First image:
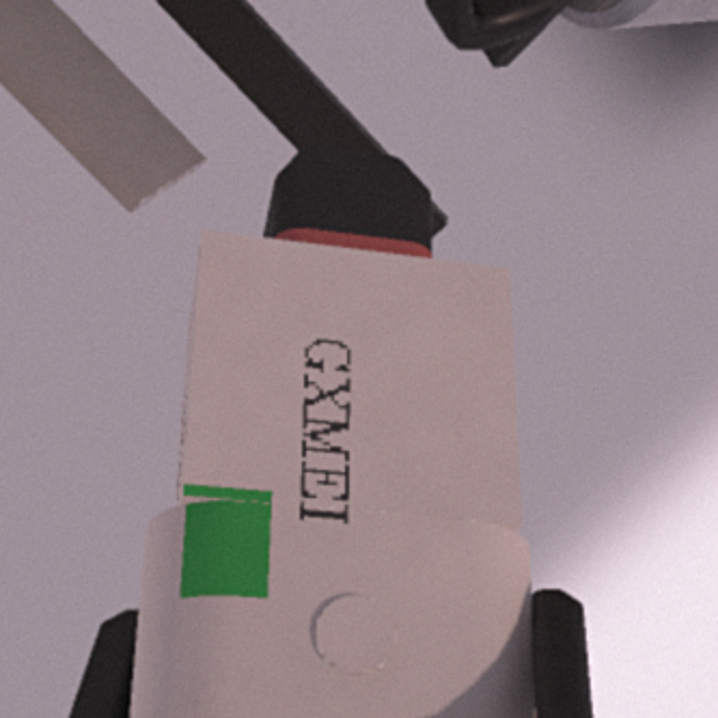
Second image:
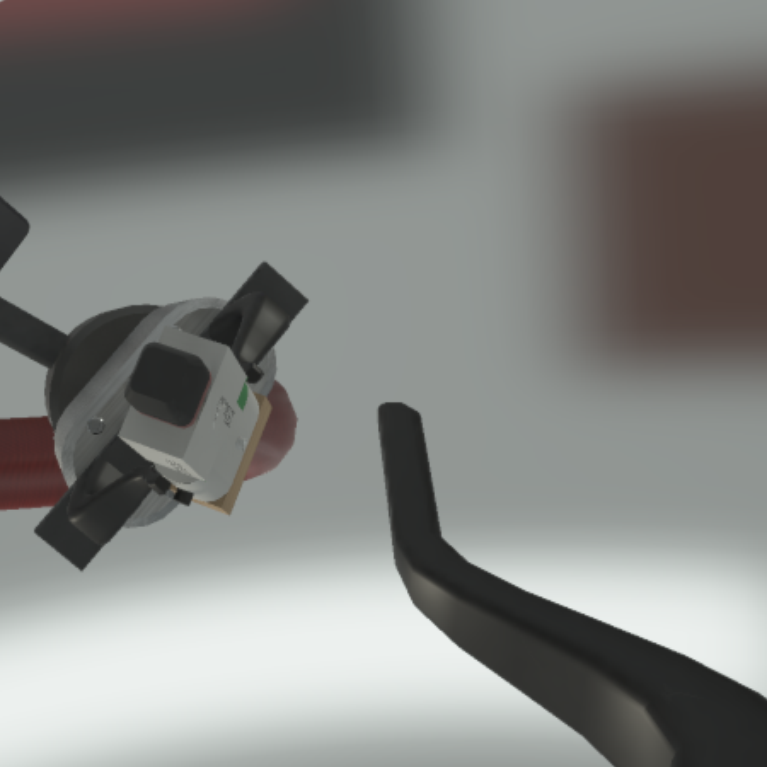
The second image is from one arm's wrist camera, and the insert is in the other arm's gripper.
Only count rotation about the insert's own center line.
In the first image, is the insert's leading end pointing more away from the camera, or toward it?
away
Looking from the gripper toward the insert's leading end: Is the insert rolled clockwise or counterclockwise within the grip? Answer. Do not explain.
clockwise
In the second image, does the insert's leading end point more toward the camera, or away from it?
toward
